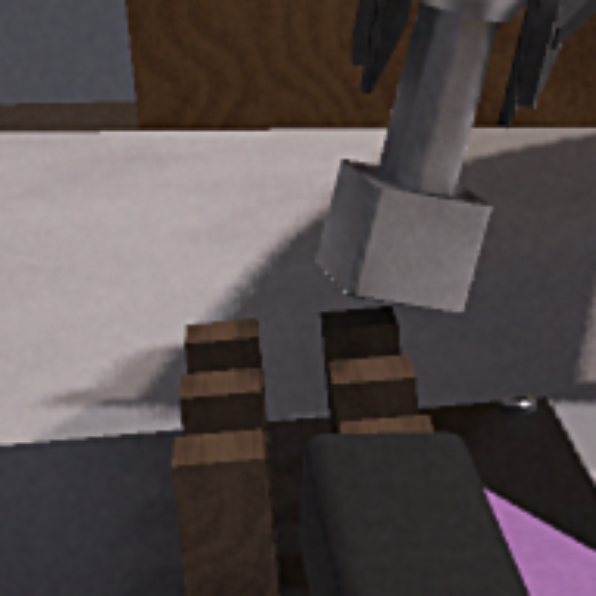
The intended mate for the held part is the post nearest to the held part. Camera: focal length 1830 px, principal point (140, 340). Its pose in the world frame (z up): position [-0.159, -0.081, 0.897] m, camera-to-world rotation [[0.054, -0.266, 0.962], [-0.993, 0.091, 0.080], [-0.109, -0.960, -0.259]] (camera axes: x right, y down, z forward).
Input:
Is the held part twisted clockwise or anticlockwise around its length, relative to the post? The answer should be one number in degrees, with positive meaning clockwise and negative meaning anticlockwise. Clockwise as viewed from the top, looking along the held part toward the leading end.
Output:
-14
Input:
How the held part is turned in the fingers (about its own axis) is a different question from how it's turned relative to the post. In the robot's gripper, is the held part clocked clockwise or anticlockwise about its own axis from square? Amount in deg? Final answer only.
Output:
27° anticlockwise
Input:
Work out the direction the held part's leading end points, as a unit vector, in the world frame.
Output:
[0.00, 0.32, -0.95]
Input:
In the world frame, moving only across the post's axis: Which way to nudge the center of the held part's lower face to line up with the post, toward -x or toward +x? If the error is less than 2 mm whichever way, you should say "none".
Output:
none
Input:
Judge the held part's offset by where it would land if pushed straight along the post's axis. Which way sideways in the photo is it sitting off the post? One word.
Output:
right
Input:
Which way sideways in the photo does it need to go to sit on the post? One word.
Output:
left
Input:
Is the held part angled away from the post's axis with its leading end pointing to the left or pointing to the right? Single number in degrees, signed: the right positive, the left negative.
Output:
-18
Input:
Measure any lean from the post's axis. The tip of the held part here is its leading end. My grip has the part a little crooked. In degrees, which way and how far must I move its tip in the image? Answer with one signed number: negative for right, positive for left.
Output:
-18°
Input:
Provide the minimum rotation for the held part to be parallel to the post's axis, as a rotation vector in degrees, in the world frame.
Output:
[-18, 0, 0]
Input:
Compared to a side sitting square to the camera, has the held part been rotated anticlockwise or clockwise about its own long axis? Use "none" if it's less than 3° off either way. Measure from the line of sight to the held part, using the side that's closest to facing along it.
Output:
Anticlockwise
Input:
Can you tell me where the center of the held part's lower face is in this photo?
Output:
(387, 288)
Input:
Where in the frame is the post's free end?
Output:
(358, 317)
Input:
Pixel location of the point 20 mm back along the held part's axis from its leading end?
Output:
(425, 142)
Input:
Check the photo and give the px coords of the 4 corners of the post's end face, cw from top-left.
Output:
(320, 312), (392, 305), (398, 324), (323, 330)
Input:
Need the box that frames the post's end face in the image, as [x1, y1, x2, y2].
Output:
[320, 305, 398, 330]
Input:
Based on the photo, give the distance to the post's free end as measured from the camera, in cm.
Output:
24.6 cm
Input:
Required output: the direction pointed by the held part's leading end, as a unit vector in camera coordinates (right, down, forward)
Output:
[-0.21, 0.94, 0.27]
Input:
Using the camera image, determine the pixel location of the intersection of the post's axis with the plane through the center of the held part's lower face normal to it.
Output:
(356, 291)
